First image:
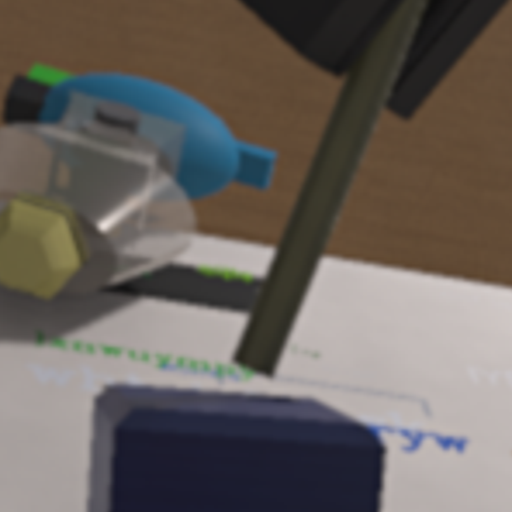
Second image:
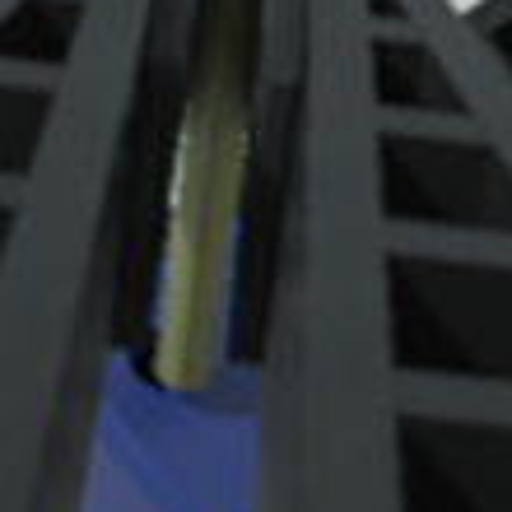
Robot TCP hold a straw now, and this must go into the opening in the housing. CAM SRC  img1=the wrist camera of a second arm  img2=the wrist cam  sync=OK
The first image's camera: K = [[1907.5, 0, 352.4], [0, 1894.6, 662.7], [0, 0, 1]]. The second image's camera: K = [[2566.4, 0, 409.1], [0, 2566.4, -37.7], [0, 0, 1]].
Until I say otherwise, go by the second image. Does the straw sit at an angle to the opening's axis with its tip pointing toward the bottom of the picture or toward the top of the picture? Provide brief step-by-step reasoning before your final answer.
Tip at (184, 368)
30 mm back along its center line: (222, 74)
If it were straight, that would be at (309, 174)
The difference has a component of 94.9 px toward the top of the picture
At about 13.35 px/mm, that's 94.9 / 13.35 = 7.1 mm
Its rear end leans asin(7.1 / 30) = 14° that way, so its tip points toward the bottom of the picture
Answer: down

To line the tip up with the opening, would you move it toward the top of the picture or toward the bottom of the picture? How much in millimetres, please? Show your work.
Tip at (184, 368), opening at (160, 358)
Gap along the axis ≈ 2.4 mm
Pushed straight in, it lands at (176, 381)
Its miss has a component of 20.7 px toward the bottom of the picture
Scale that way ≈ 12.43 px/mm
Offset = 20.7 / 12.43 = 1.7 mm
Answer: up, 1.7 mm

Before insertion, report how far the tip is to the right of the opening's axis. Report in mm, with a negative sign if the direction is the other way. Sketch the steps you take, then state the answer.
Tip at (184, 368), opening at (160, 358)
Gap along the axis ≈ 2.4 mm
Pushed straight in, it lands at (176, 381)
Its miss has a component of 17.1 px to the right
Scale that way ≈ 13.31 px/mm
Offset = 17.1 / 13.31 = 1.3 mm
Answer: 1.3

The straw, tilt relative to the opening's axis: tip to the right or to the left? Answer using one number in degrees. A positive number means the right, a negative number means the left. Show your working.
Tip at (184, 368)
30 mm back along its center line: (222, 74)
If it were straight, that would be at (309, 174)
The difference has a component of 86.1 px to the left
At about 15.12 px/mm, that's 86.1 / 15.12 = 5.7 mm
Its rear end leans asin(5.7 / 30) = 11° that way, so its tip points to the right
Answer: 11
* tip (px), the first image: (251, 370)
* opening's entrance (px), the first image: (273, 398)
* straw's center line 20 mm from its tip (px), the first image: (337, 157)
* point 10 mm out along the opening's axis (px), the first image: (282, 285)
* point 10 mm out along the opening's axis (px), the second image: (196, 299)
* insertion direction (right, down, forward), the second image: [-0.33, 0.53, 0.78]
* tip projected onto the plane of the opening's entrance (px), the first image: (249, 397)
